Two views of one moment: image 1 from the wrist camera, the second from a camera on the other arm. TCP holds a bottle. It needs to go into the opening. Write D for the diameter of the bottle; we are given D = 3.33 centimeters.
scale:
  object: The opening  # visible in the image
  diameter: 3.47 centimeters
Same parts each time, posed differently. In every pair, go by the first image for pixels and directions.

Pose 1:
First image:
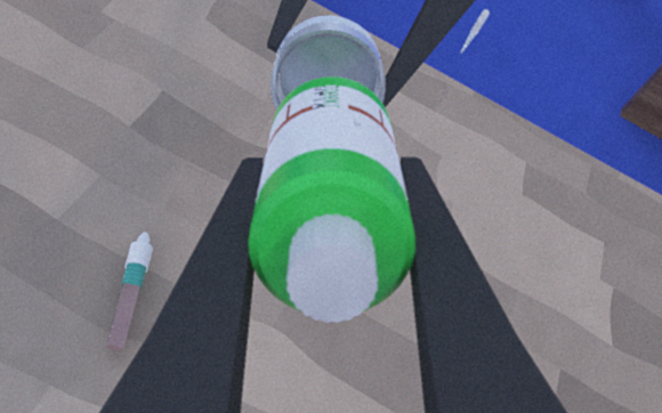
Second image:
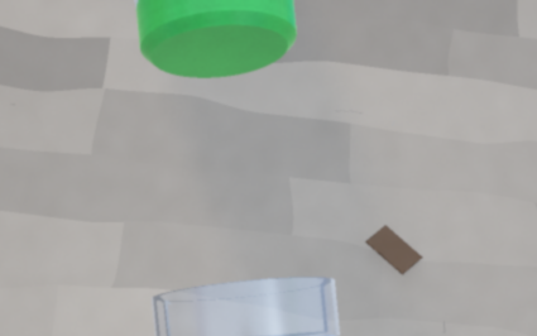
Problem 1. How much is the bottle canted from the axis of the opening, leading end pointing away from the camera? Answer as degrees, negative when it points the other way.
0.0
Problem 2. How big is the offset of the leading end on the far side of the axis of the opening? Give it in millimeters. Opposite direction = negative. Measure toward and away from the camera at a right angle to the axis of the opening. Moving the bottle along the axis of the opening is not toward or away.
-2.1
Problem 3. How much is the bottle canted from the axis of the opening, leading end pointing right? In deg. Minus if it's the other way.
0.0
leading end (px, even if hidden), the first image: (331, 131)
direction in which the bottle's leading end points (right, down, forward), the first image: [-0.01, -0.38, 0.93]
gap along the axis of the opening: 50.1 mm

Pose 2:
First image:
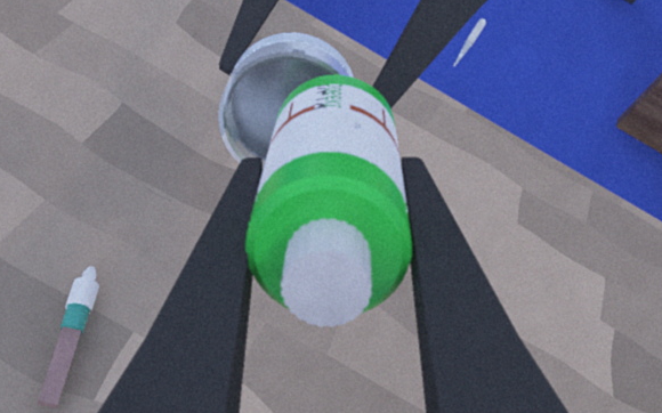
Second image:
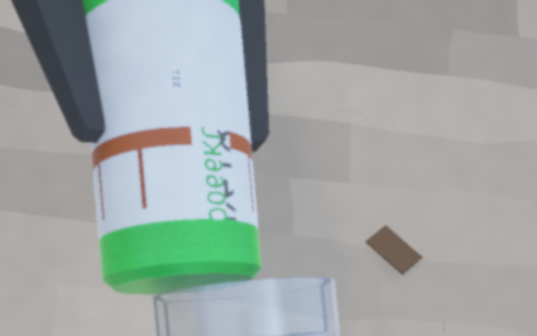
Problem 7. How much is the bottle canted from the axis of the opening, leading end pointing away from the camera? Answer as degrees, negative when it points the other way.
-1.4
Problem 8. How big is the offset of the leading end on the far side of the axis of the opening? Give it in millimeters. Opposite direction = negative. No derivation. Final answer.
+1.1
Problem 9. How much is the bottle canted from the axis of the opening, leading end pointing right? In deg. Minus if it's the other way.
+1.5
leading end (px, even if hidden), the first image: (335, 129)
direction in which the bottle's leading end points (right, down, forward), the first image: [0.02, -0.40, 0.92]
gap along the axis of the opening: 1.9 mm
